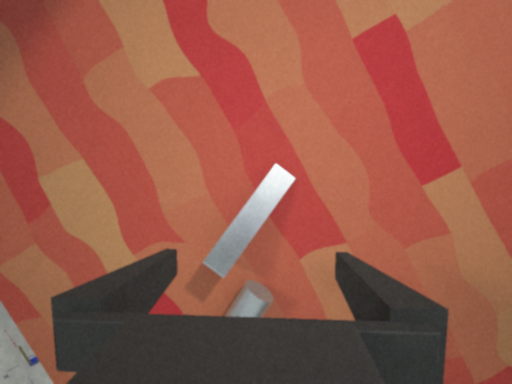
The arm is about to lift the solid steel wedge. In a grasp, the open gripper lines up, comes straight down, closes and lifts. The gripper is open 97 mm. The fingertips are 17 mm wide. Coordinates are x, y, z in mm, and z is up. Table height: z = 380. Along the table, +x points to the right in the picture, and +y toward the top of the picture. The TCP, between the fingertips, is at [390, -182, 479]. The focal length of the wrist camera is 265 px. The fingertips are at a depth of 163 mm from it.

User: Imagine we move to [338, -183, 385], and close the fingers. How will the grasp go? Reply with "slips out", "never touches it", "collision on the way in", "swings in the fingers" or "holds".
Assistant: collision on the way in
